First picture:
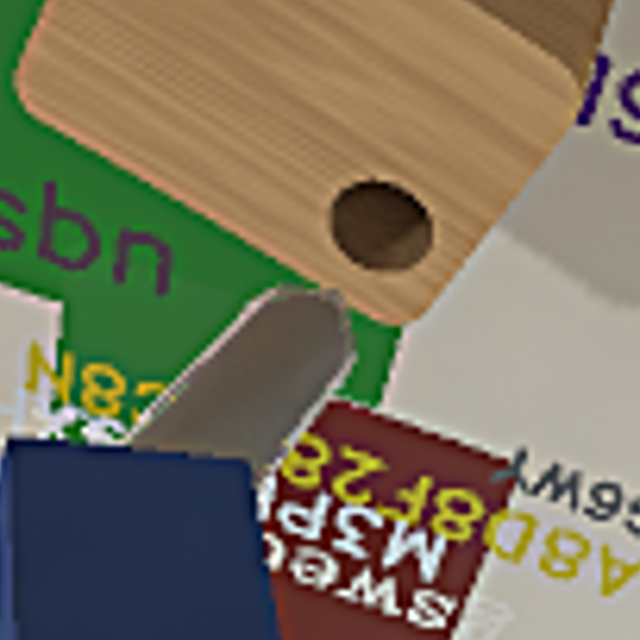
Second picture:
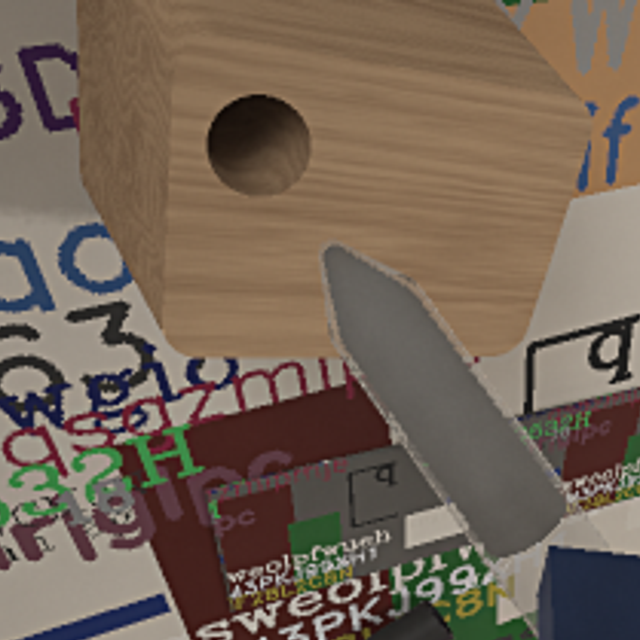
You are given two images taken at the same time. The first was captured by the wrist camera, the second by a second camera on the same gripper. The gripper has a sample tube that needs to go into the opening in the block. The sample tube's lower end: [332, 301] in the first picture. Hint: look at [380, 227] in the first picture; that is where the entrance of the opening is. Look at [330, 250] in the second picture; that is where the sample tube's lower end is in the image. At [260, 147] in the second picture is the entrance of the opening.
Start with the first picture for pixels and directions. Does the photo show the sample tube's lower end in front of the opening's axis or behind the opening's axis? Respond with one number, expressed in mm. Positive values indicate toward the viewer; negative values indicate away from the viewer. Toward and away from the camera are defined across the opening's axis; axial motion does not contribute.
1.4

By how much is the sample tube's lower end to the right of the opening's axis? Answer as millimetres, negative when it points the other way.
-1.3

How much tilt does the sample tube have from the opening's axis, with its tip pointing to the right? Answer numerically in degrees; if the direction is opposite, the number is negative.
6.8

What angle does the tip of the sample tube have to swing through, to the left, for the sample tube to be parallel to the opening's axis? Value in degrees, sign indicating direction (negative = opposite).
6.8

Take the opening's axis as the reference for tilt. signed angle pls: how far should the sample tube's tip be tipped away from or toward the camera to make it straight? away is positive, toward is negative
-7.4°

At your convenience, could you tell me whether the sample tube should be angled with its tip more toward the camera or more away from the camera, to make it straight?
Toward
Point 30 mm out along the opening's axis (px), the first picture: [324, 339]
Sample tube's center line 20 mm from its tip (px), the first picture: [279, 362]
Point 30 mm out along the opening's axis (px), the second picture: [339, 268]
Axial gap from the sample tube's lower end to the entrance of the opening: 23.7 mm
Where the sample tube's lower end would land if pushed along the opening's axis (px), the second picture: [268, 157]
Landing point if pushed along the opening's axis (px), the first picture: [376, 216]

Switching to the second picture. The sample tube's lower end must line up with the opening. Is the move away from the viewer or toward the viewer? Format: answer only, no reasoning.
Toward

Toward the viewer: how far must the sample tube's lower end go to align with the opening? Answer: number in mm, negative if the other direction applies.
1.9
